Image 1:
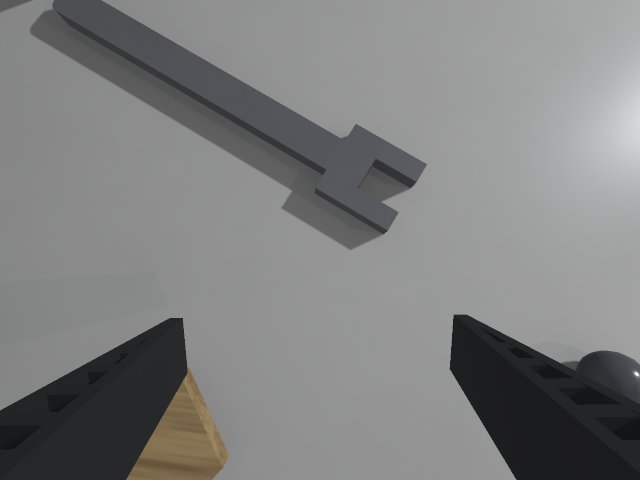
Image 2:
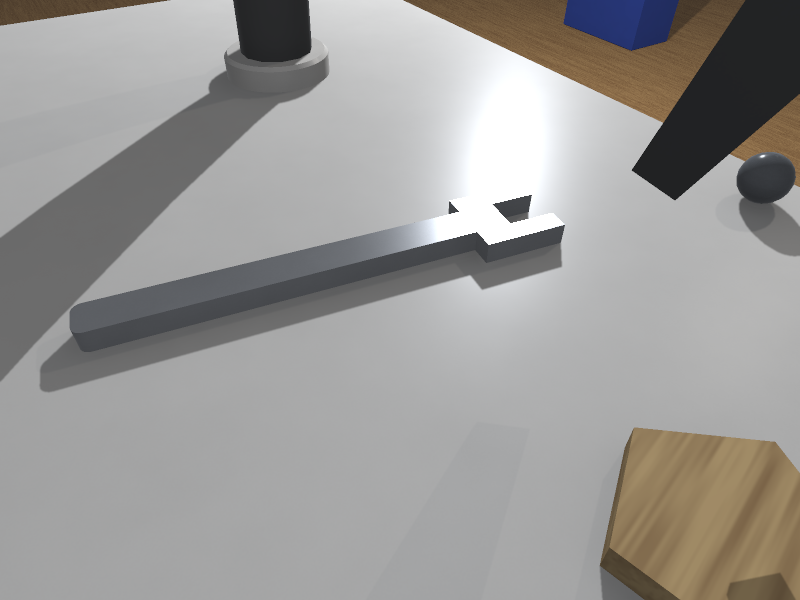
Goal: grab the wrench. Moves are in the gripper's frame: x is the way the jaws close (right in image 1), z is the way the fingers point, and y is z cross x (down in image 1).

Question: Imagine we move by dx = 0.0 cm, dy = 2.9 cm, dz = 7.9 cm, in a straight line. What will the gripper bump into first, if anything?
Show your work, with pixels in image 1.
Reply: Path of the gripper's tip: (318, 343) to (318, 321)
Height above the table: 9.8 cm to 1.4 cm
Nothing is in the way.
Answer: Nothing

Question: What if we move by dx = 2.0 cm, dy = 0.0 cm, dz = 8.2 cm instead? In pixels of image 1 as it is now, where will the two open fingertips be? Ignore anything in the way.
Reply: (280, 269) and (429, 267)

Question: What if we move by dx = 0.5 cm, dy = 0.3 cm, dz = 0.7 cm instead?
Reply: (209, 343) and (458, 340)

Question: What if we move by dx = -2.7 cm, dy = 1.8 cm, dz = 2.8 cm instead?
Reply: (146, 352) and (351, 350)
